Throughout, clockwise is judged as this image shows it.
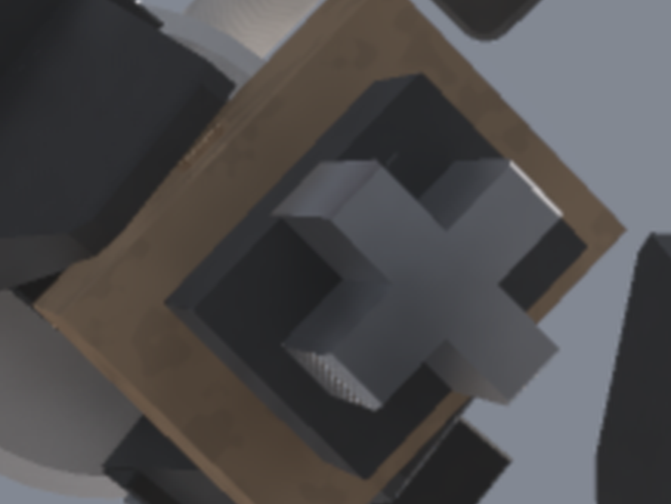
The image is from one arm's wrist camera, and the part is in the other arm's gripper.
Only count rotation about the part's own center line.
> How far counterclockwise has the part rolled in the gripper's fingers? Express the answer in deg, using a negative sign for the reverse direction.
-5

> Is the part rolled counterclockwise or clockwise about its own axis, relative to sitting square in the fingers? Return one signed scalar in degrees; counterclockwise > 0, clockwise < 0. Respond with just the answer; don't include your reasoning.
-5
